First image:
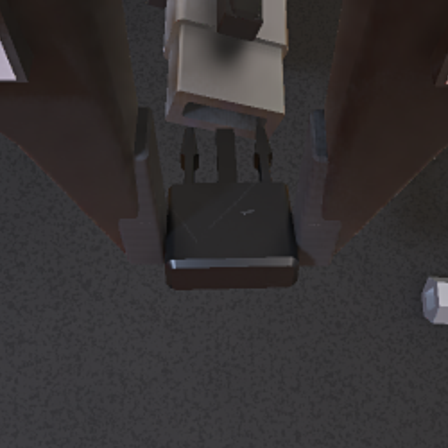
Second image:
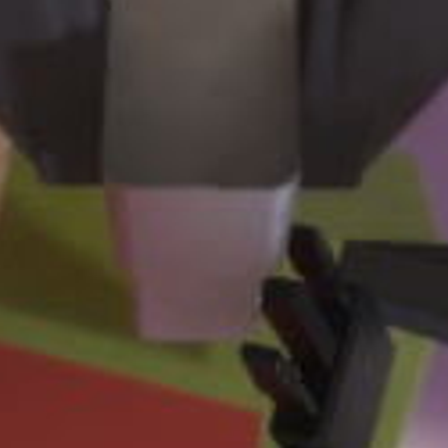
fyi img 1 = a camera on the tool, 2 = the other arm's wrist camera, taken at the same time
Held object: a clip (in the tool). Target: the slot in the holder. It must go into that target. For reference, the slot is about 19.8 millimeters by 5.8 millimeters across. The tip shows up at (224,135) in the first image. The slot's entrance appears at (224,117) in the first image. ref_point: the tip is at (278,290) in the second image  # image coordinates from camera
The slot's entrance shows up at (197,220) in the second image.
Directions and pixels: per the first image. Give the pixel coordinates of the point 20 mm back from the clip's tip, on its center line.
(228,198)

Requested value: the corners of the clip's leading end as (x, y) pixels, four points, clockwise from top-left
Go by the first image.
(185,127), (264,126), (263,143), (185,144)

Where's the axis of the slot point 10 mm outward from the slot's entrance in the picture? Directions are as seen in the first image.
(224,153)

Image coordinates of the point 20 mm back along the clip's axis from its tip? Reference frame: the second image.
(319,358)

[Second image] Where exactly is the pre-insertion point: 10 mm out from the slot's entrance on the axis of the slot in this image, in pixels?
(196,258)

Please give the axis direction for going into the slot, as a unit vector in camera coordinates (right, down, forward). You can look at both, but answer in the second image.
[0.03, -0.52, -0.86]

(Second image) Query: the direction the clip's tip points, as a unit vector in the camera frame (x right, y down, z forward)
[-0.29, -0.55, -0.79]

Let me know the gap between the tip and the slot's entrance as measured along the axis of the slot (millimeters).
11.9

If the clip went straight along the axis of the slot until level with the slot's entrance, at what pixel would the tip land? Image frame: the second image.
(286,247)

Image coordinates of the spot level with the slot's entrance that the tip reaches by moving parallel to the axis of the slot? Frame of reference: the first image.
(225,91)

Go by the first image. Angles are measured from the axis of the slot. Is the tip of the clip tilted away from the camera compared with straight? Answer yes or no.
yes

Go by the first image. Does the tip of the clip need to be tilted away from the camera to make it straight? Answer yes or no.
no

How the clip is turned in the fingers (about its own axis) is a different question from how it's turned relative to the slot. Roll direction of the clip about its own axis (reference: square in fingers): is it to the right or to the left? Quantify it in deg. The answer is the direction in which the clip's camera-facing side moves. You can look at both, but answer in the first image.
0°

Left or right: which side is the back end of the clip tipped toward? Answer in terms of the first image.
Right

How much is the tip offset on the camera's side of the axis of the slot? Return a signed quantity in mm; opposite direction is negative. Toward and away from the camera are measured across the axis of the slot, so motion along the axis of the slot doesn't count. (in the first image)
9.6

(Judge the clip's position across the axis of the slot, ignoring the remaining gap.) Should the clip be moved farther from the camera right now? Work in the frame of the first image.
Yes

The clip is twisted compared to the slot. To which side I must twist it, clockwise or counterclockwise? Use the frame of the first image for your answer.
Clockwise

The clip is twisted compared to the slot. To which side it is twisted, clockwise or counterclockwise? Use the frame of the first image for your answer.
Counterclockwise
